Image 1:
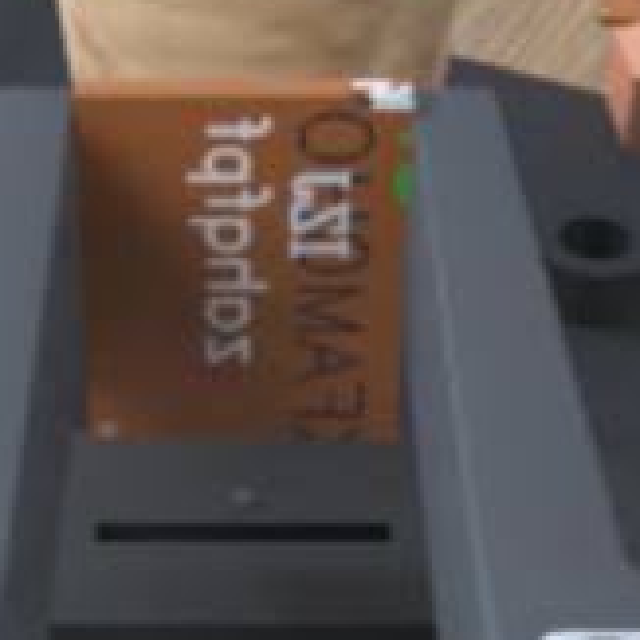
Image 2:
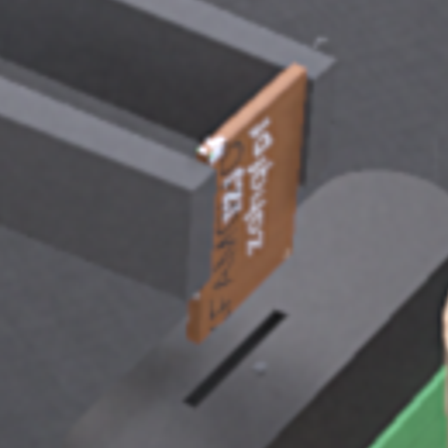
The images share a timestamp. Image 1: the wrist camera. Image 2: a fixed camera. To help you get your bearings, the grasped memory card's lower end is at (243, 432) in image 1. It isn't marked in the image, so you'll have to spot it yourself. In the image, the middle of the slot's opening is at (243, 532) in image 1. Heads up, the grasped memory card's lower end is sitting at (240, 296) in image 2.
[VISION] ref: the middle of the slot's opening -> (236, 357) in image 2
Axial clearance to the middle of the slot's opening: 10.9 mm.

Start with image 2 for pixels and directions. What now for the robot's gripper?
It's lined up and straight, so slide it straight in.
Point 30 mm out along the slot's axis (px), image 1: (243, 234)
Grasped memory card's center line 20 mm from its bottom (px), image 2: (247, 180)
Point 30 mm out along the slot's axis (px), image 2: (247, 186)
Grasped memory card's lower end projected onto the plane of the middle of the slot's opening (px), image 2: (235, 357)
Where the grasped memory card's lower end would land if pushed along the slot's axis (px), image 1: (243, 533)
